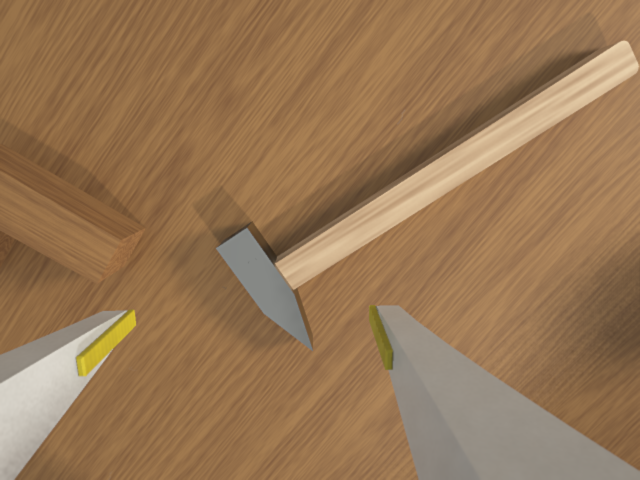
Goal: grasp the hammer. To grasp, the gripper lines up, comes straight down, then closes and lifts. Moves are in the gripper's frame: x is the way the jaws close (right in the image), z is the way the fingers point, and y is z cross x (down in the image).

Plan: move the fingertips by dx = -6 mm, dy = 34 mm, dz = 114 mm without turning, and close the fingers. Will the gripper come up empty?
No.
